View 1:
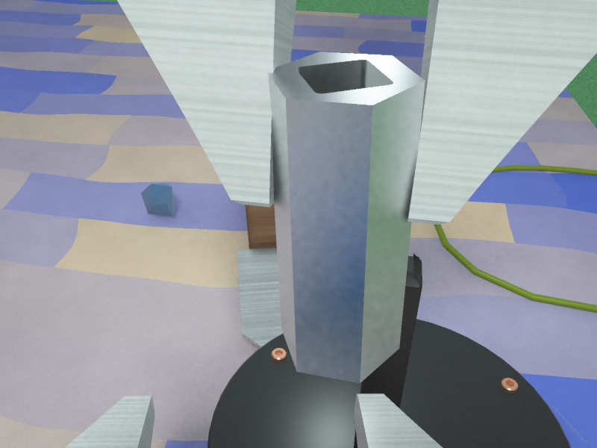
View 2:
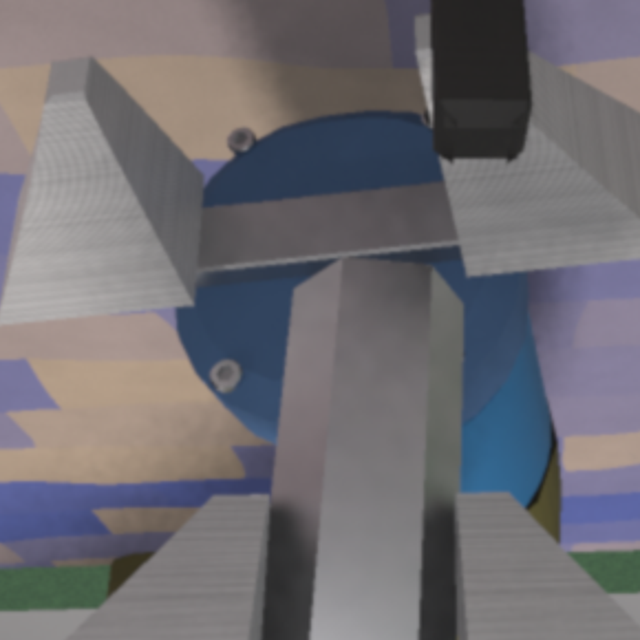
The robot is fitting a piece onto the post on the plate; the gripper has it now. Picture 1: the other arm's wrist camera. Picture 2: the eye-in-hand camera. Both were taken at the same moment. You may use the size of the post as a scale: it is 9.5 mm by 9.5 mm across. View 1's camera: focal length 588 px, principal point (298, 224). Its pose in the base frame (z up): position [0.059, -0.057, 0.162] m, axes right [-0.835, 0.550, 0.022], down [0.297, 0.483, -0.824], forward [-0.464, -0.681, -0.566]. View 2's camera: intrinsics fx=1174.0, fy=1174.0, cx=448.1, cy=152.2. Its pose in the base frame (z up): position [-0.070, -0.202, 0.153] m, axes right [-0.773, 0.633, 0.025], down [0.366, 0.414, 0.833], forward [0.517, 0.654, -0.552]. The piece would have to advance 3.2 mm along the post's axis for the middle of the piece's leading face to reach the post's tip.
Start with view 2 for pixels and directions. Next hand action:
Tilt the piece's rear end 3° right, pivoting on its leading end. Twist it 24° clockwise, as seen from its rear end. Move the piece 11 mm right and 27 mm towards the camera. Then guide it straight on.

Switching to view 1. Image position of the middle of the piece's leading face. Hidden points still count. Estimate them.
(339, 339)

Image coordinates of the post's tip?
(400, 263)

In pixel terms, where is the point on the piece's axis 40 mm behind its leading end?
(342, 116)

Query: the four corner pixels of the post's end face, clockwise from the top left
(381, 249), (418, 253), (419, 277), (380, 272)

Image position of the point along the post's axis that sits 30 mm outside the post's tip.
(420, 129)

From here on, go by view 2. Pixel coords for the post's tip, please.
(482, 143)

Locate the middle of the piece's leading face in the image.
(379, 294)

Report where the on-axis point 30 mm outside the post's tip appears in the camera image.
(496, 432)

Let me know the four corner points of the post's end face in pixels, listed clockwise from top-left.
(445, 121), (524, 121), (517, 165), (441, 164)

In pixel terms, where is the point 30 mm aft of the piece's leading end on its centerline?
(362, 555)

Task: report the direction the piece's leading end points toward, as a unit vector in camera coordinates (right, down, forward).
[0.02, -0.83, 0.56]

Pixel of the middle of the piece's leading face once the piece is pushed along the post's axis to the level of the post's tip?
(379, 270)

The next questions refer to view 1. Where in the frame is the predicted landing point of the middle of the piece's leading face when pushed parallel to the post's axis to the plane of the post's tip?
(337, 353)

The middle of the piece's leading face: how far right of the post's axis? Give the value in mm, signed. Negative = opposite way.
-9
